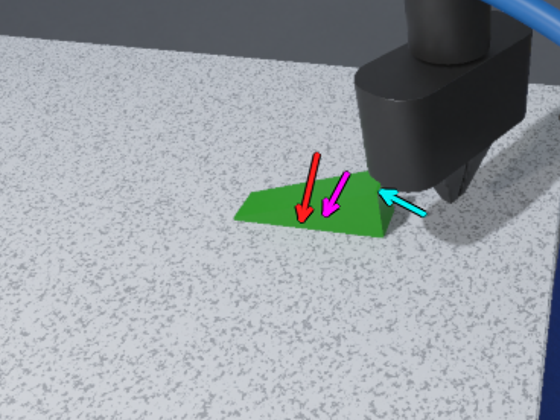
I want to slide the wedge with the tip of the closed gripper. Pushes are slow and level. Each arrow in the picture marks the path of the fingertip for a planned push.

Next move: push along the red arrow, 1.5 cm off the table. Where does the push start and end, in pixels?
From [317, 154] to [301, 219]

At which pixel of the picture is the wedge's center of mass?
[332, 204]

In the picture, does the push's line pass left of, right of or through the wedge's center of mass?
Left of it

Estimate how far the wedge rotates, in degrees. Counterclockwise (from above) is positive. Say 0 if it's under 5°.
45
